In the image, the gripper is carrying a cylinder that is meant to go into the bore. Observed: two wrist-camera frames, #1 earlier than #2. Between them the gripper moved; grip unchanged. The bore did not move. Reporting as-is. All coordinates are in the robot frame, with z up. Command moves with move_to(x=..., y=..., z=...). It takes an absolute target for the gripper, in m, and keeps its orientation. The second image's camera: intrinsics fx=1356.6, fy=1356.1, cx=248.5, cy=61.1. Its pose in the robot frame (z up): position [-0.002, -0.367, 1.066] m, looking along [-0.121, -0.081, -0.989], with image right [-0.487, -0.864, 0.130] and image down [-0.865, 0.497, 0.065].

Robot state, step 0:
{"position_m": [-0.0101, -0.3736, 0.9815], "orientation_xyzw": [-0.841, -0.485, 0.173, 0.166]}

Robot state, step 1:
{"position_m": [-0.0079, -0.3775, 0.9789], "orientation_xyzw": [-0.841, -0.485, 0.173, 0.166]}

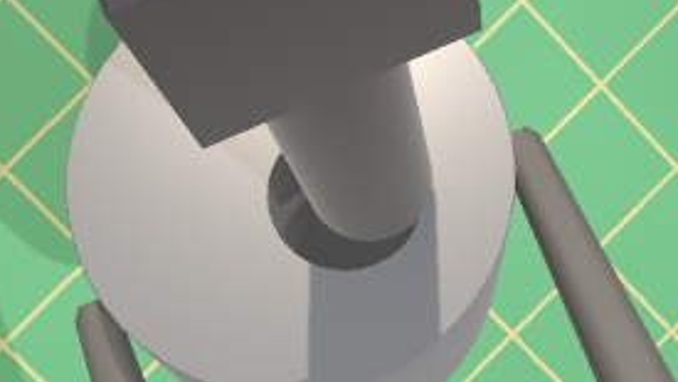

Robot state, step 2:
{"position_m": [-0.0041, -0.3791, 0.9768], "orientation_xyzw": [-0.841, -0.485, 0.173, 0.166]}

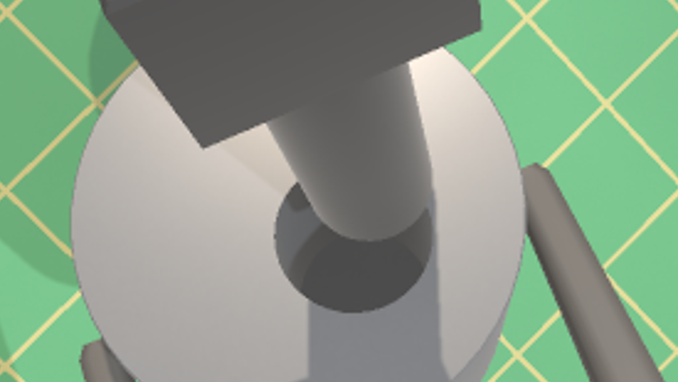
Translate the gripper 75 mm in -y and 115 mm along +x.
move_to(x=0.1109, y=-0.4541, z=0.9768)

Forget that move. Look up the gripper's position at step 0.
[-0.0101, -0.3736, 0.9815]

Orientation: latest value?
[-0.841, -0.485, 0.173, 0.166]

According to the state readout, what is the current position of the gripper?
[-0.0041, -0.3791, 0.9768]
